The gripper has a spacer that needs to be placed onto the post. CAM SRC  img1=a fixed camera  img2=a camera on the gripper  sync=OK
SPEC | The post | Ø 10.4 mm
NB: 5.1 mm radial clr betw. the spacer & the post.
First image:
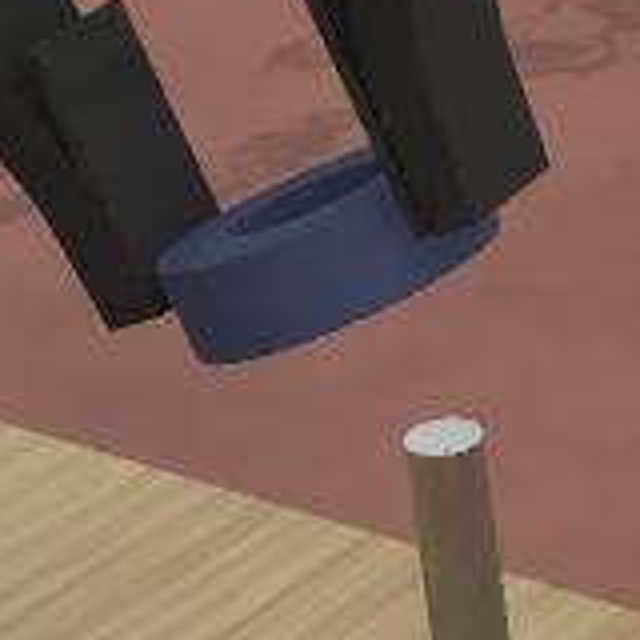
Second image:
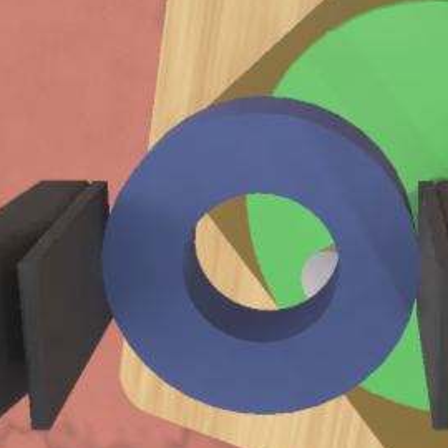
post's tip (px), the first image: (443, 436)
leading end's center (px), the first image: (349, 290)
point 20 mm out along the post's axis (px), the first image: (425, 299)
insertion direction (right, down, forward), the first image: [0.09, 0.89, 0.46]
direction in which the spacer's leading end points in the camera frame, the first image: [0.39, 0.88, 0.25]
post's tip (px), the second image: (330, 281)
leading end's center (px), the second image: (267, 241)
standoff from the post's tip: 27.6 mm
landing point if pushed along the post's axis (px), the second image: (340, 200)
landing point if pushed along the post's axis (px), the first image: (377, 484)
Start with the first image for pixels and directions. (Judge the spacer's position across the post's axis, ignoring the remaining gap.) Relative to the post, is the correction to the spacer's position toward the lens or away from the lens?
Away from the lens
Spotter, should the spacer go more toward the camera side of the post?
No
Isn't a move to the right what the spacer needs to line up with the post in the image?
Yes
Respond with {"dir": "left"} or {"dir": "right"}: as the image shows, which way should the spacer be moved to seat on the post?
{"dir": "right"}
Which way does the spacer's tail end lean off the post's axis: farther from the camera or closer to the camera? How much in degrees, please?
13° farther
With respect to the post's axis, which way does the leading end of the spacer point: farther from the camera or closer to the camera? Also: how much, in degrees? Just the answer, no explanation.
13° closer
